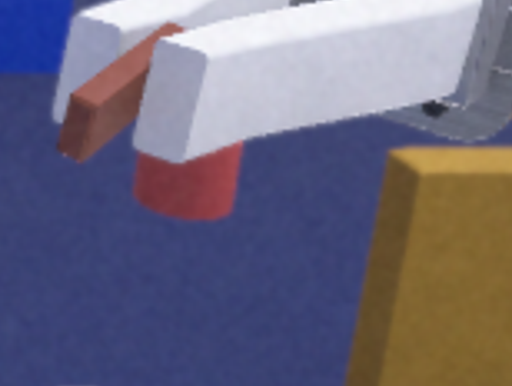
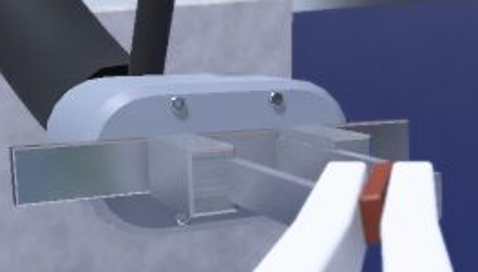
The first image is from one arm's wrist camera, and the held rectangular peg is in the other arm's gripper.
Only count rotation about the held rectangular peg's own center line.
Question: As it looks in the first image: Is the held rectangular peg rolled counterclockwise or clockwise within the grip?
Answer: clockwise

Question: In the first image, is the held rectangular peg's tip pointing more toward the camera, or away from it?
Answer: toward

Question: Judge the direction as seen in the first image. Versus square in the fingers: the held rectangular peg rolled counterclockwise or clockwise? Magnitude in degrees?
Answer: clockwise, 7°

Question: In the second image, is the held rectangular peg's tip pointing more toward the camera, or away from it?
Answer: away
